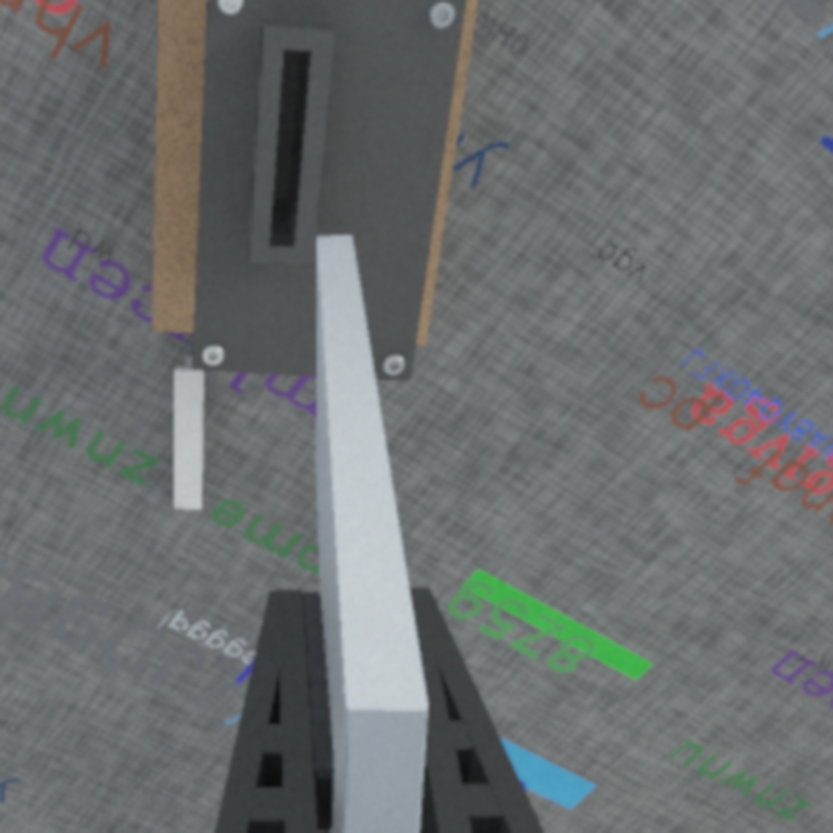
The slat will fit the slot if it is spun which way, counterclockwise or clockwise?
clockwise
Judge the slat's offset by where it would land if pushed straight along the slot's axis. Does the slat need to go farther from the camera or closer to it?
Closer to the camera, by 20.1 mm.
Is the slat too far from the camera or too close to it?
Too far from the camera, by 20.1 mm.
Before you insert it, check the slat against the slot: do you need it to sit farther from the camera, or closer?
Closer
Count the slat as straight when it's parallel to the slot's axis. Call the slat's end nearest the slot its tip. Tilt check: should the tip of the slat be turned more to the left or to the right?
left
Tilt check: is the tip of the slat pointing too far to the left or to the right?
right
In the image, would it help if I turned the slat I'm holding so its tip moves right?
No
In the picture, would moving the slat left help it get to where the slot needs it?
Yes
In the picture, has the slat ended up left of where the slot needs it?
No
